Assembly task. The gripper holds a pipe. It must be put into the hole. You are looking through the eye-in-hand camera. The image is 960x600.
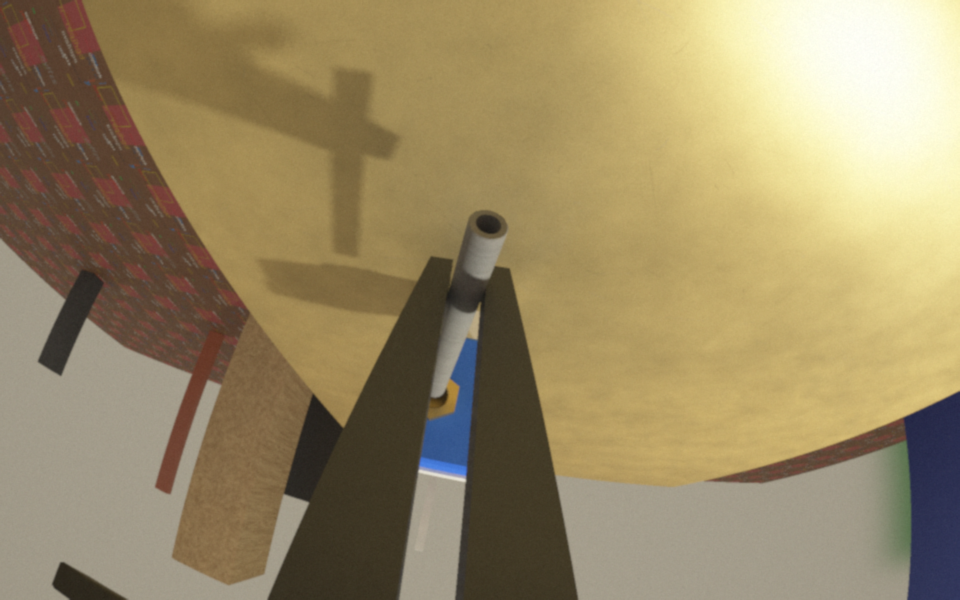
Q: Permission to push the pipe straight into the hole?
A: Not yet. Swing the pipe's back end 5 degrees to the left and 4 degrees nearer to the camera, pivoting on its tip. Then push it straight in.
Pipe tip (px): (434, 387)
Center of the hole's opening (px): (434, 394)
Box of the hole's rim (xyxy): [421, 381, 447, 406]
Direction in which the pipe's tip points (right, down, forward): [-0.19, 0.53, 0.82]
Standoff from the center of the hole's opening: 11.4 mm
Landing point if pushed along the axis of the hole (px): (434, 394)
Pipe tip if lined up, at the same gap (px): (435, 387)
